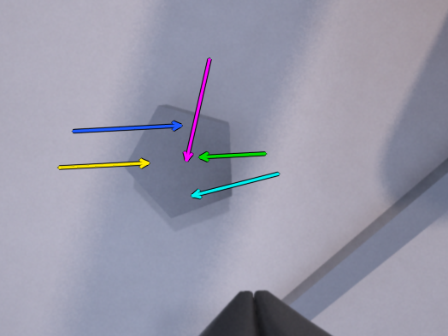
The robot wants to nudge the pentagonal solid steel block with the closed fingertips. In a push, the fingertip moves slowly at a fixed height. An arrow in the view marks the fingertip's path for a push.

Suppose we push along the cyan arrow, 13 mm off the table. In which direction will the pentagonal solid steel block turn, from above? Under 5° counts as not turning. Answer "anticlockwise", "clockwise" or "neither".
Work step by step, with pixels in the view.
The push goes from (277, 173) to (192, 195).
In the view, it goes mostly left.
The center of mass is at (185, 160).
The push's line passes below the center of mass.
Pushing left, below the center of mass, turns it clockwise.
Answer: clockwise
